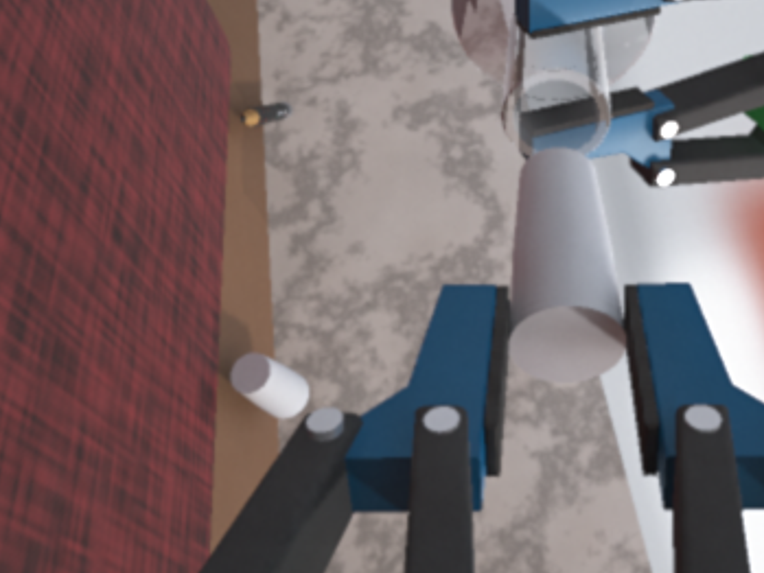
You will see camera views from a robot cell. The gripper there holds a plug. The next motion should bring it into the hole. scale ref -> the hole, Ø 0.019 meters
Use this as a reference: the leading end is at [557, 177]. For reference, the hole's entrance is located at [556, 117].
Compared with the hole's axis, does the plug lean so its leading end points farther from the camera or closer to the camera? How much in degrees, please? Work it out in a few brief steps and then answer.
If it were straight, the plug would be seen about 35° from end-on
It's seen about 40° from end-on
Its back end leans 40 - 35 = 5° farther from the camera, so its leading end points closer to the camera
Final answer: closer, 5°
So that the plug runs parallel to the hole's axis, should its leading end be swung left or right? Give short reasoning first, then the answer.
Leading end at [557, 177]
30 mm back along its center line: [564, 284]
If it were straight, that would be at [559, 274]
The difference has a component of 4.6 px right
At about 5.6 px/mm, that's 4.6 / 5.6 = 0.8 mm
Its back end leans asin(0.8 / 30) = 2° that way, so its leading end points left
Final answer: right
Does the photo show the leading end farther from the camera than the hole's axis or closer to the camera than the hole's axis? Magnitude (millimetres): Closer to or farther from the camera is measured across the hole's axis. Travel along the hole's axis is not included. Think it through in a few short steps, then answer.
Leading end at [557, 177], hole at [556, 117]
Gap along the axis ≈ 14.3 mm
Pushed straight in, it lands at [556, 140]
Its miss has a component of 22.7 px farther from the camera
Scale that way ≈ 3.86 px/mm
Offset = 22.7 / 3.86 = 5.9 mm
Final answer: farther, 5.9 mm
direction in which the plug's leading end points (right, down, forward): [-0.03, -0.60, 0.80]
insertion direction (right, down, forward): [0.00, -0.53, 0.85]
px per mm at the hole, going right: 4.6
